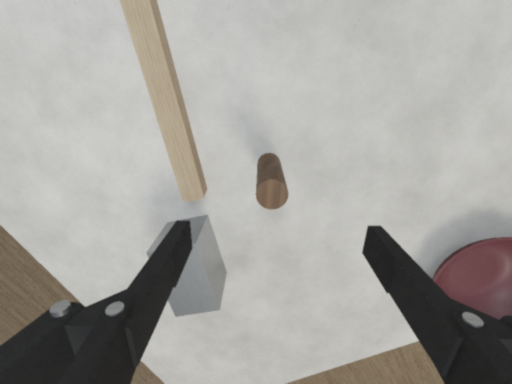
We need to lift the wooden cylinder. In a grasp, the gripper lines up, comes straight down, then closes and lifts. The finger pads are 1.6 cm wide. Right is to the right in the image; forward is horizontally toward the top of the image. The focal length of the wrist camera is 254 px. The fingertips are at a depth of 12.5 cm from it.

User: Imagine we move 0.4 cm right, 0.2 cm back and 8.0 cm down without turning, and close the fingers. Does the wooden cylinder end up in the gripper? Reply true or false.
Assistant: true

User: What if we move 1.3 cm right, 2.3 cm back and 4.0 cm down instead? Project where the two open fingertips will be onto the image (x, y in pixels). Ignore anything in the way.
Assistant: (229, 232) and (356, 236)

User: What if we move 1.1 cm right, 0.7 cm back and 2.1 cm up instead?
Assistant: (206, 276) and (407, 282)

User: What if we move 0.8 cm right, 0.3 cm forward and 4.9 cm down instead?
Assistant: (221, 191) and (350, 194)
